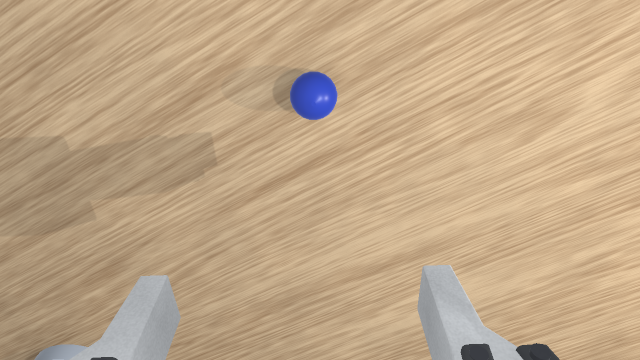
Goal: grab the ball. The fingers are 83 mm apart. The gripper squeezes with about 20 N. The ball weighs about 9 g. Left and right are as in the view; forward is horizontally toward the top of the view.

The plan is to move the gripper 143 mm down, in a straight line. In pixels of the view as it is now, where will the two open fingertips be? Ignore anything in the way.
(241, 130) and (368, 125)

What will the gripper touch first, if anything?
Nothing

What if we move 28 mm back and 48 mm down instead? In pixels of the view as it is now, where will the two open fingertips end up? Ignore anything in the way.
(215, 262) and (389, 256)

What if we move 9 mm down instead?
(182, 278) and (413, 270)

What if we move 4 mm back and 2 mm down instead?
(178, 301) and (417, 292)

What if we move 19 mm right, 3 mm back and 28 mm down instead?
(243, 250) and (448, 242)

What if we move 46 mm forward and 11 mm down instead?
(157, 160) and (430, 150)

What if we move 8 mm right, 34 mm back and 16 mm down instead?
(219, 325) and (418, 318)

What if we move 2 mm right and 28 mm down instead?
(200, 244) and (407, 236)
